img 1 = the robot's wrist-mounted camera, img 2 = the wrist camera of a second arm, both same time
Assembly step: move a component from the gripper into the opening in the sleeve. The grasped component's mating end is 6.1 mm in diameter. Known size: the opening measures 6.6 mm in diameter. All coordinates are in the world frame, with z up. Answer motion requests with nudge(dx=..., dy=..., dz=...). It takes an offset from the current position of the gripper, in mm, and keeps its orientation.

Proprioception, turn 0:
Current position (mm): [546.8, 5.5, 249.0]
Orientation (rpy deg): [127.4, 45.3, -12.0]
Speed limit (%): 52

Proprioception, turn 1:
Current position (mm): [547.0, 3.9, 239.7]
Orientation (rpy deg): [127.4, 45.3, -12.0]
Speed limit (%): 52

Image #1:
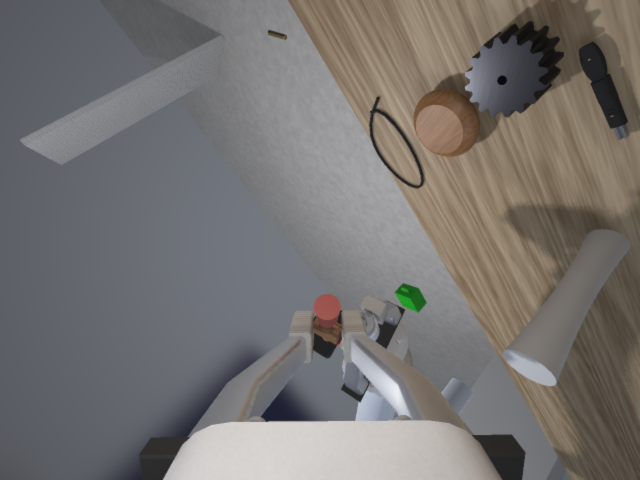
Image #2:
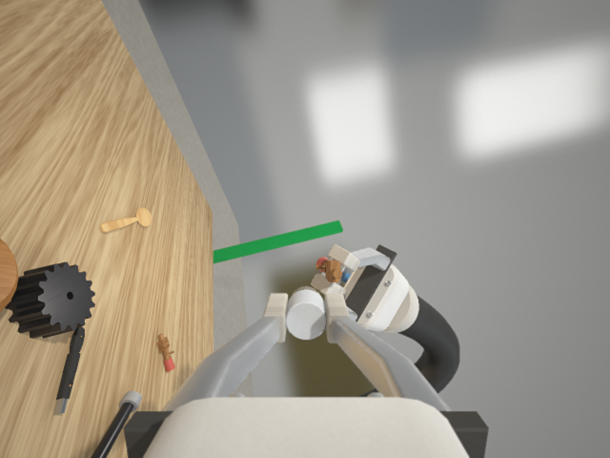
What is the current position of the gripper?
[547.0, 3.9, 239.7]

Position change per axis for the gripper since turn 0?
[0.2, -1.6, -9.3]

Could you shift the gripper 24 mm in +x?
nudge(dx=24.0, dy=0.0, dz=0.0)
